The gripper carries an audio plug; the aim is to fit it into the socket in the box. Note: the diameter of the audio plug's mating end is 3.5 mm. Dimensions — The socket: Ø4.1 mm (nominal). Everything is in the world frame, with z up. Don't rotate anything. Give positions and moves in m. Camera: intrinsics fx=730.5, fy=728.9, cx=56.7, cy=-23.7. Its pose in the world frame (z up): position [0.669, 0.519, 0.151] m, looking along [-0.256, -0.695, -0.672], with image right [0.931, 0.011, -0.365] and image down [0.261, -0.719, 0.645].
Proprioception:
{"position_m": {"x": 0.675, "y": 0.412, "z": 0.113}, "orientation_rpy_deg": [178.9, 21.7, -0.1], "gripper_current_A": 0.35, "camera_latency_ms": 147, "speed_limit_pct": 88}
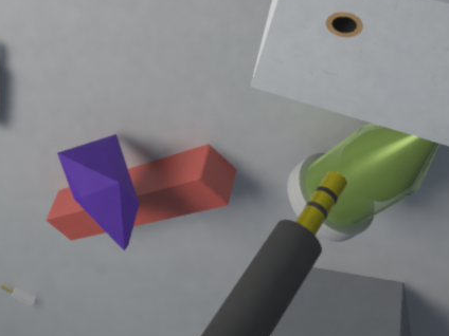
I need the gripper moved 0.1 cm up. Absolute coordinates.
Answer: {"x": 0.675, "y": 0.412, "z": 0.114}
